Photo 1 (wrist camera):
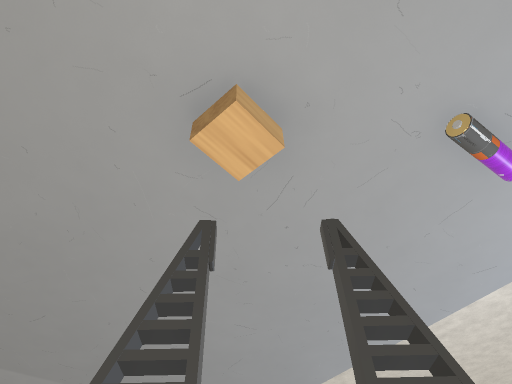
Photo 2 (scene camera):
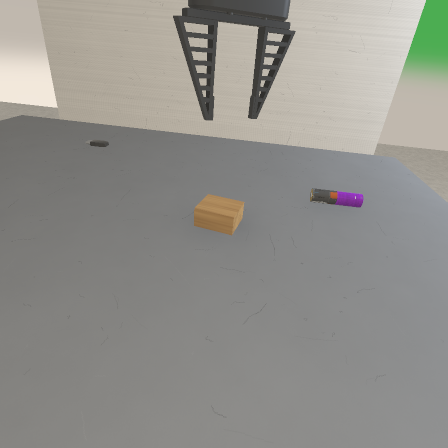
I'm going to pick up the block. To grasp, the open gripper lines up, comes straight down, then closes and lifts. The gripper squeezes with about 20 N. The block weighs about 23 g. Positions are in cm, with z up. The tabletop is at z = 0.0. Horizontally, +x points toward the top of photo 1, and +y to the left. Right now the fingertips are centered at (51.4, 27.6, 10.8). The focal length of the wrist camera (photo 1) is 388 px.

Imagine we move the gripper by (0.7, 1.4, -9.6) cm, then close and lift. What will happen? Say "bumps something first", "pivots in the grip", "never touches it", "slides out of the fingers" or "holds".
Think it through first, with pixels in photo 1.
Open fingertips: (200, 101) and (273, 101)
Their height above the table: 1.2 cm
Way in: clear.
The fingers overlap it by 1.0 cm from their tips.
They meet a corner or a slope.
That's too steep for friction to hold.
Answer: slides out of the fingers
